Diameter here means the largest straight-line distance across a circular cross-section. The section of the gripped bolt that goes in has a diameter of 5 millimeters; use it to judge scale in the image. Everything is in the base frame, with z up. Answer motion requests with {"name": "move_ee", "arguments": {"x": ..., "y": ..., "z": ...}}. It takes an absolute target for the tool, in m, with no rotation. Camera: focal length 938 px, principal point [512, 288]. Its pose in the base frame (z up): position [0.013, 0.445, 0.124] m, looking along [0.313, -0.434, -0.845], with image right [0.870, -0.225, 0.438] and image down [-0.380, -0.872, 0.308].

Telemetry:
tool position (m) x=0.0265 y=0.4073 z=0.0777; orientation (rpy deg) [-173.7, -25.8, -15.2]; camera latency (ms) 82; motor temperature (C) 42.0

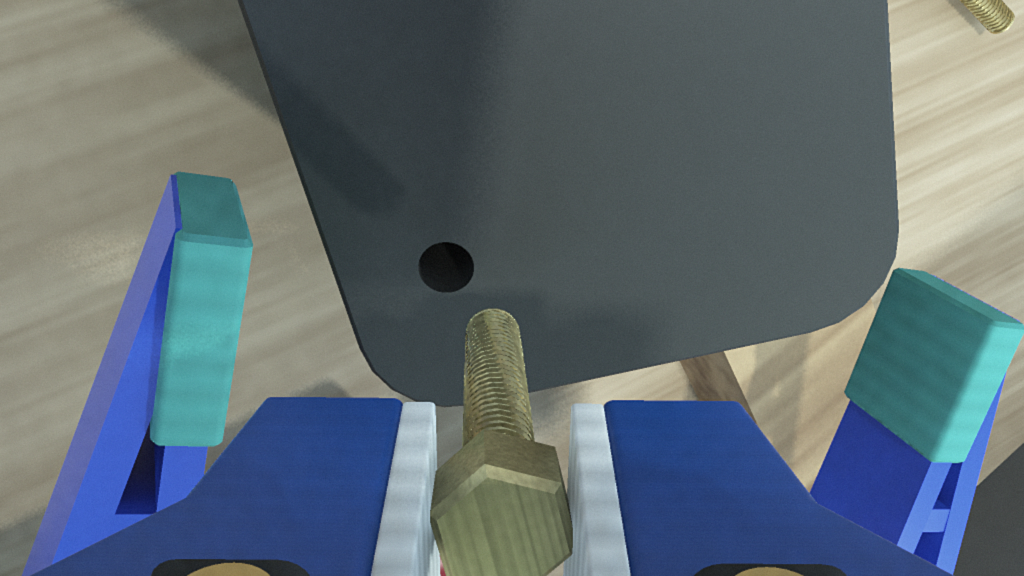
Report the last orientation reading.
[-173.7, -25.8, -15.2]
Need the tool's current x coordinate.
0.0265
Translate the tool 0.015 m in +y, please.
{"name": "move_ee", "arguments": {"x": 0.0265, "y": 0.4223, "z": 0.0777}}
